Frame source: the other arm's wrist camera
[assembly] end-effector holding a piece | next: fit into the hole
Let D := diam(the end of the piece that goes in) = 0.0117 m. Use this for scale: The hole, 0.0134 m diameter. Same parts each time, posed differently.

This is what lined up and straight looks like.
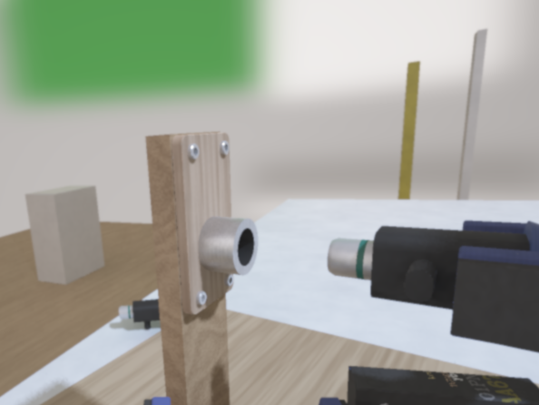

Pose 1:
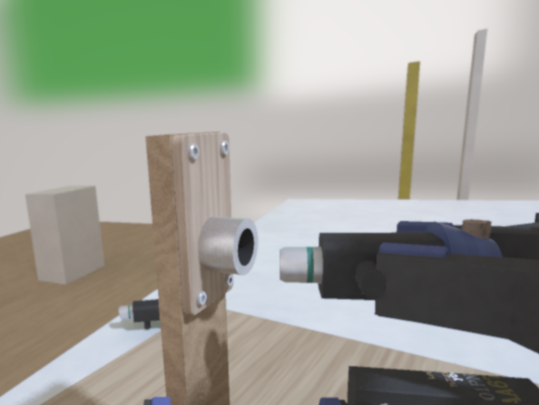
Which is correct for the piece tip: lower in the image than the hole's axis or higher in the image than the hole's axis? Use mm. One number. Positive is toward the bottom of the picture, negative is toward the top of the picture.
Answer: 4.5

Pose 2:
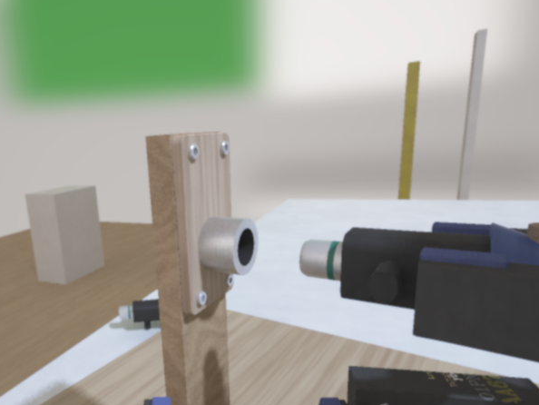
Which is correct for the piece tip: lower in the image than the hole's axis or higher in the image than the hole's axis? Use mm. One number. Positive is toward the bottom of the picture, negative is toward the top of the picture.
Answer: 1.2

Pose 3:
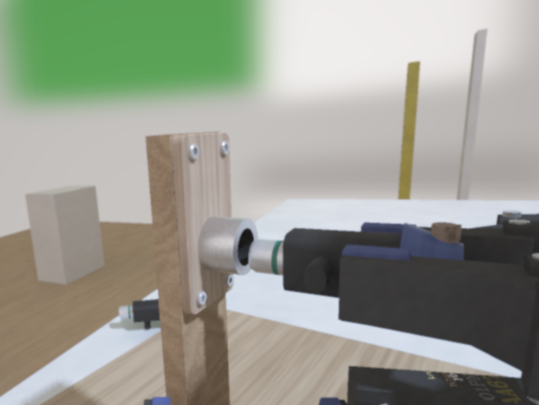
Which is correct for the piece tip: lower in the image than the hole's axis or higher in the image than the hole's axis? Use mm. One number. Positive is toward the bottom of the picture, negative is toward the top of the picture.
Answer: 2.5

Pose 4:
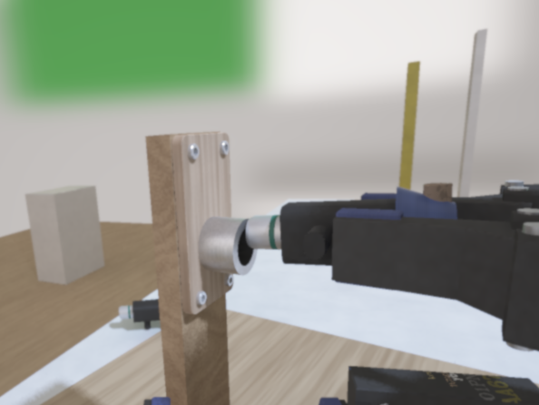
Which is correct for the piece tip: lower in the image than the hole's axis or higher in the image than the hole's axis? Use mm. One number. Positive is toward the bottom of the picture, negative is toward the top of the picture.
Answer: -5.3

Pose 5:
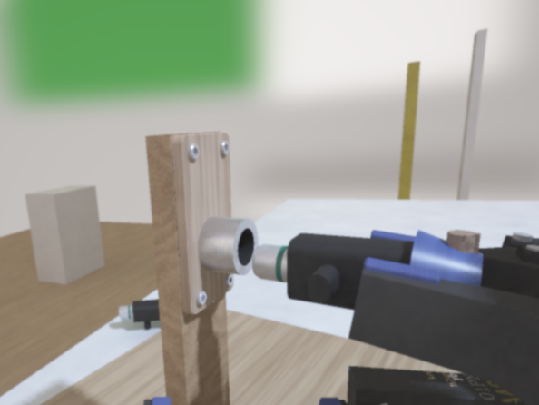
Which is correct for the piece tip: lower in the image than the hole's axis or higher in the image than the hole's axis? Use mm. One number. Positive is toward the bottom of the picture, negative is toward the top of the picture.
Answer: 4.2

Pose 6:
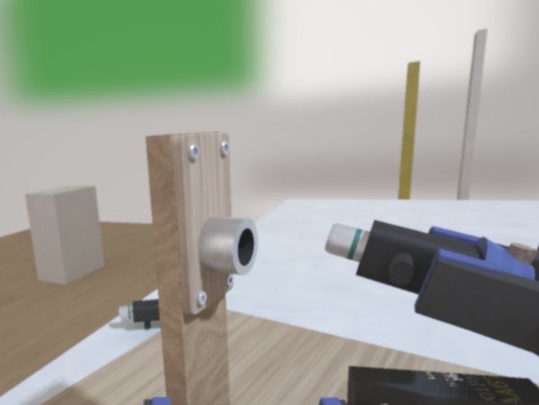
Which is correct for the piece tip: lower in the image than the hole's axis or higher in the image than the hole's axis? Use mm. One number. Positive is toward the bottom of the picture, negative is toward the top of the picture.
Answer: -6.3

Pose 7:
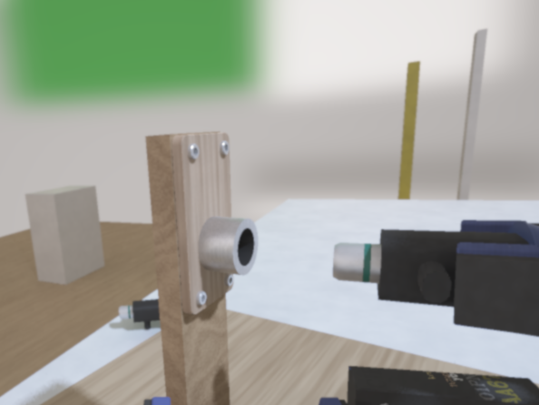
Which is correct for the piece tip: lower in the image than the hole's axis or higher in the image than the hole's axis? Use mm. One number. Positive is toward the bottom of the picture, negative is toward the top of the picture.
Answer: 1.4
